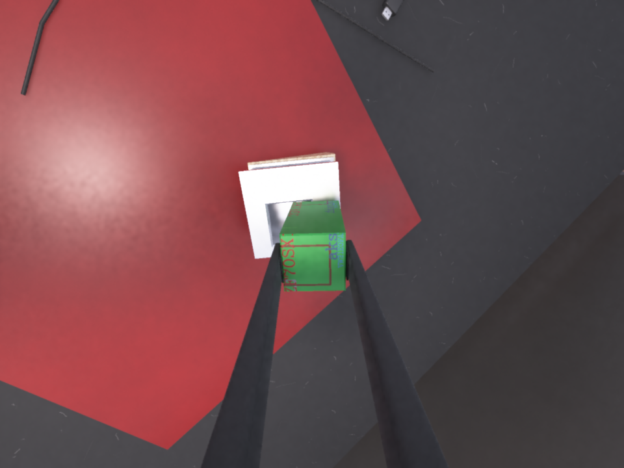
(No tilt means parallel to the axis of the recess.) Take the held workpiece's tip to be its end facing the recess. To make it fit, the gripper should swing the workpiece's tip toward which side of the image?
Left

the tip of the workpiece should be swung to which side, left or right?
left

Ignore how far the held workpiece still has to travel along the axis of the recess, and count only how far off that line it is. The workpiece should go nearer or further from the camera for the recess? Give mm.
Further, 5.2 mm.

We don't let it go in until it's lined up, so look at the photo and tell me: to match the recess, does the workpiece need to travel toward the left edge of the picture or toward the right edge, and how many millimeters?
Toward the left edge, 20.2 mm

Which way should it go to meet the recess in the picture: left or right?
Left

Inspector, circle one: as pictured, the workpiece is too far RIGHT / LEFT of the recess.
Right

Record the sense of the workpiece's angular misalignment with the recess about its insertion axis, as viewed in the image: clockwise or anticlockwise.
clockwise
